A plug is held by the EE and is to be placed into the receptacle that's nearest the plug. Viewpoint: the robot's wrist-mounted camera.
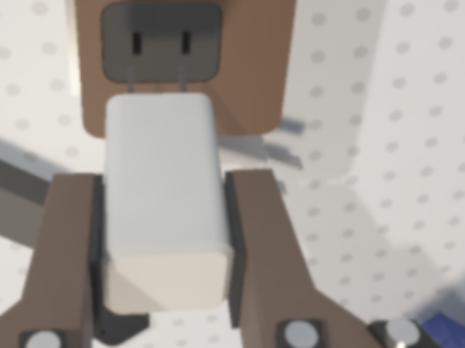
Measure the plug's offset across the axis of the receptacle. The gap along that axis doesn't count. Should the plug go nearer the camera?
Yes
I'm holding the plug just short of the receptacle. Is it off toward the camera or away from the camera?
It's off away from the camera.
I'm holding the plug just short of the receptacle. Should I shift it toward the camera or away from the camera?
I should shift it toward the camera.
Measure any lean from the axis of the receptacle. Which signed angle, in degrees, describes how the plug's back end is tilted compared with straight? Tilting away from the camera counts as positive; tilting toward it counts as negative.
+6°
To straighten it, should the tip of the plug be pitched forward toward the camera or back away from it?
The tip should be pitched back away from the camera.
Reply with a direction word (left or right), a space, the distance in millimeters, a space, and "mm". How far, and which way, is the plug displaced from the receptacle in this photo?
left 2.0 mm
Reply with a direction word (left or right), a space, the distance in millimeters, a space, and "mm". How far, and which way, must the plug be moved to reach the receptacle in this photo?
right 2.0 mm
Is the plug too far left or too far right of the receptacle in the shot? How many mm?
Left, 2.0 mm
